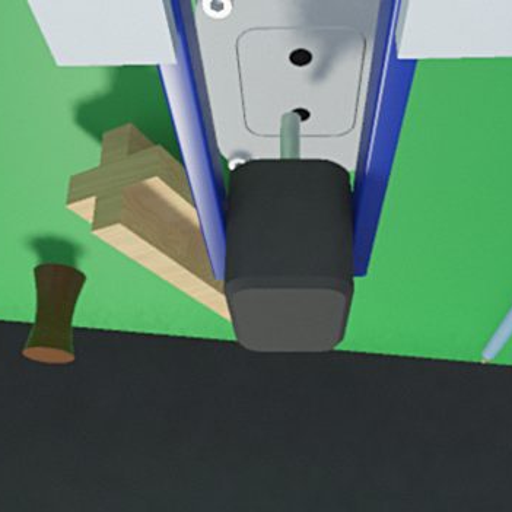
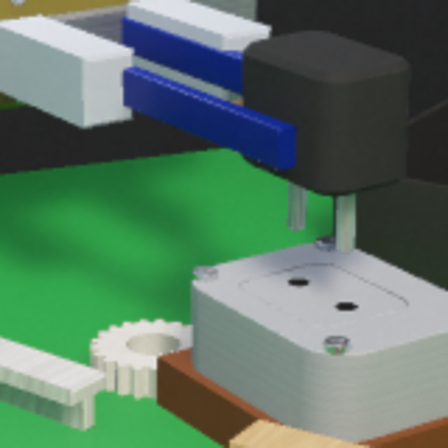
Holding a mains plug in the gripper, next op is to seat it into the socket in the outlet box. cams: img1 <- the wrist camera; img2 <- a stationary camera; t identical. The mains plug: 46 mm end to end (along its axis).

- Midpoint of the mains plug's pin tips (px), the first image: (290, 144)
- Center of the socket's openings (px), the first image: (300, 88)
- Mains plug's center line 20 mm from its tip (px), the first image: (290, 218)
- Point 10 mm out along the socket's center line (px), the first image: (300, 122)
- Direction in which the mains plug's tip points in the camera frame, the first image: [0.01, -0.94, 0.33]
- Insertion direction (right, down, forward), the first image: [0.01, -0.95, 0.33]
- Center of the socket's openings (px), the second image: (322, 294)
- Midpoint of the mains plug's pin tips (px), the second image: (320, 239)
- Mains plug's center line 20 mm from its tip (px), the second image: (322, 158)
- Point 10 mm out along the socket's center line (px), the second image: (323, 255)
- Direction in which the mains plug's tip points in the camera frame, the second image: [0.04, 0.91, 0.41]
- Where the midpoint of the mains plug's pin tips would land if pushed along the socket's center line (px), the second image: (318, 298)
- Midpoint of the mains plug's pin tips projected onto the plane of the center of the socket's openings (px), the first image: (291, 92)
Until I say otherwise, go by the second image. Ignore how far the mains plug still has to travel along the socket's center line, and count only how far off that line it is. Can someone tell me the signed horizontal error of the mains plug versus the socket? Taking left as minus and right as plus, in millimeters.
-0.8 mm
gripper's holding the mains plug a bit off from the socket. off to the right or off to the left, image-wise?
to the left
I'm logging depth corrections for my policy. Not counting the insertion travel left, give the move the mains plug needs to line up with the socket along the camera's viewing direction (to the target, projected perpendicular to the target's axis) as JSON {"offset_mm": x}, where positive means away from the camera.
{"offset_mm": 2.6}
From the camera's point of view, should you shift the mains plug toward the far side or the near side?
The far side
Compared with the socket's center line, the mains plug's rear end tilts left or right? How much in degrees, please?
0°
